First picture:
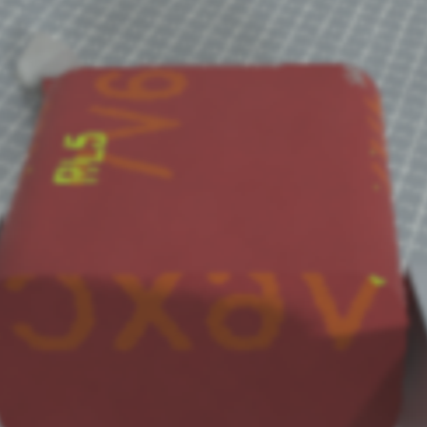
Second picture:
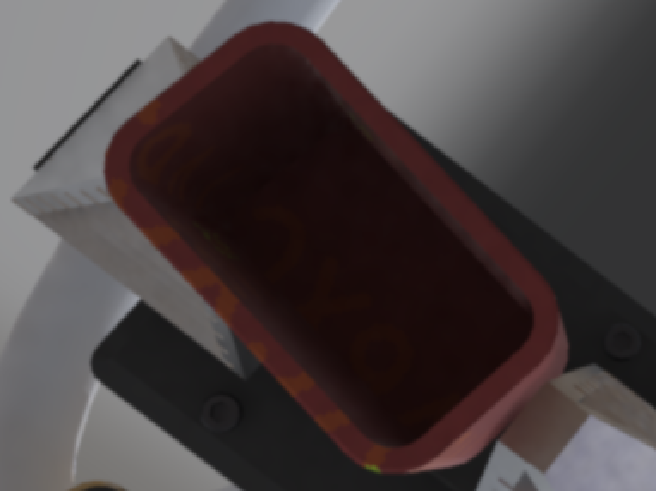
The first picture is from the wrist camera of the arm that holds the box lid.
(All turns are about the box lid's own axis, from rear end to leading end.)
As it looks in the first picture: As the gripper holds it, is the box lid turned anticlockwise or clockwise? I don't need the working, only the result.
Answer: anticlockwise
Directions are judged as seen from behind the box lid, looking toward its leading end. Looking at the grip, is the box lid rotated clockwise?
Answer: no
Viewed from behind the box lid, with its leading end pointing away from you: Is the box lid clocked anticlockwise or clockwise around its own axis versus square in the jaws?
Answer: anticlockwise
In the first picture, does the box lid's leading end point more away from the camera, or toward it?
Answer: away
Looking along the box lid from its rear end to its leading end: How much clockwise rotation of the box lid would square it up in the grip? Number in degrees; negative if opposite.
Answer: +9
